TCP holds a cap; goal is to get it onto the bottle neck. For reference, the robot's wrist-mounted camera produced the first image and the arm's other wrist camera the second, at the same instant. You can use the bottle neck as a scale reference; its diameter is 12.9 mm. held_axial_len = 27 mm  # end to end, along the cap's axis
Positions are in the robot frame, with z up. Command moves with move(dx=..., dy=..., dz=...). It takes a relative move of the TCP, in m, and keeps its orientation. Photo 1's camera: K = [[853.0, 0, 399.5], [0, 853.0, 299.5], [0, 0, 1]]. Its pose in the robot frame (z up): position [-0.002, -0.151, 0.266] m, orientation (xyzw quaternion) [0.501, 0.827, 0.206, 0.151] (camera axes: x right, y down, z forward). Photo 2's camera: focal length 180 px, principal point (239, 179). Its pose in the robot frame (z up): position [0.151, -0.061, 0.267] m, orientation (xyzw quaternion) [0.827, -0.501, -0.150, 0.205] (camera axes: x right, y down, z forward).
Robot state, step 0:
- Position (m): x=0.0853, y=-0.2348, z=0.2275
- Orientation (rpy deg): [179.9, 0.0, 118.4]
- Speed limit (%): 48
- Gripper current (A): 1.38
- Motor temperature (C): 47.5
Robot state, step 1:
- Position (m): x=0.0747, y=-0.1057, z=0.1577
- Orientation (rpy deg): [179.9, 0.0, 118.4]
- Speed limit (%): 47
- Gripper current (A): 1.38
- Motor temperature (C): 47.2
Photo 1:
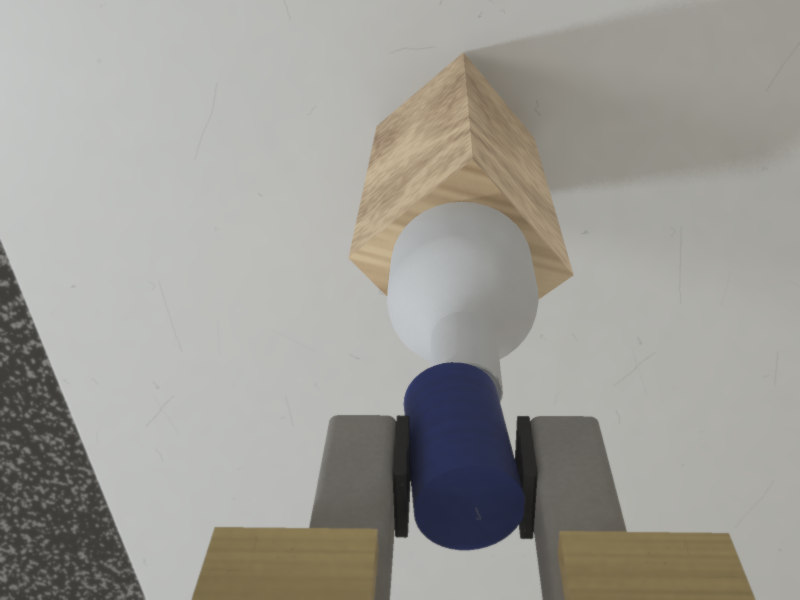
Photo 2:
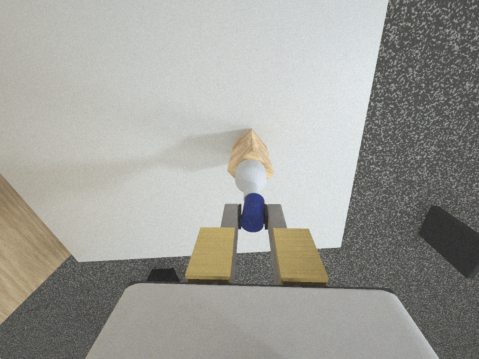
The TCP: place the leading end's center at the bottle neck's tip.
move(dx=-0.0013, dy=0.0024, dz=-0.0021)
